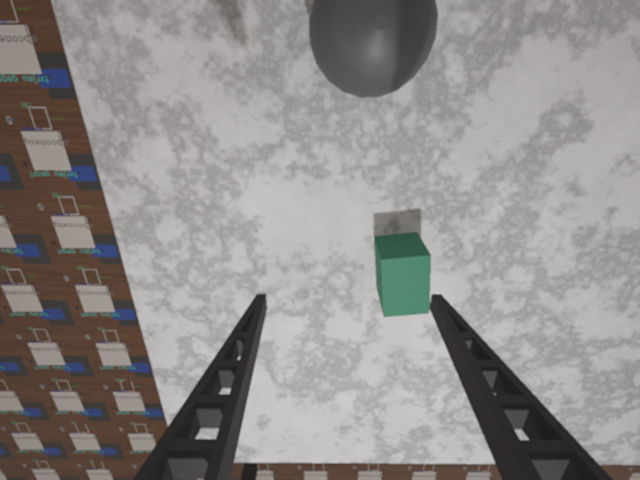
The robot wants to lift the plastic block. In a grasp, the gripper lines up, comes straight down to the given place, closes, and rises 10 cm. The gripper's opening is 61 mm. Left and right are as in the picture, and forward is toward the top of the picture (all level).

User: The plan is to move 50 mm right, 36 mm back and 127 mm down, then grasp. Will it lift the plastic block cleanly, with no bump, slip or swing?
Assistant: Yes

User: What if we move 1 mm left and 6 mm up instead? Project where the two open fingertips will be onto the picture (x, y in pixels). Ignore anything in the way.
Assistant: (262, 311) and (433, 311)

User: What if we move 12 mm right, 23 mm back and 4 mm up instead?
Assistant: (300, 356) and (456, 357)

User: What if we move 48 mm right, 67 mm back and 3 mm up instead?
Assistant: (383, 429) and (520, 429)

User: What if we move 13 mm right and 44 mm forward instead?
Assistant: (297, 187) and (489, 187)

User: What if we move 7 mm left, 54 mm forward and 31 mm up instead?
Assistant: (202, 185) and (470, 185)

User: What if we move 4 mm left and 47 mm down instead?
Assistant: (271, 245) and (395, 245)

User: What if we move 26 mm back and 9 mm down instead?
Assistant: (273, 340) and (416, 340)

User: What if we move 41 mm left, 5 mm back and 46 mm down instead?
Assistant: (198, 254) and (321, 254)
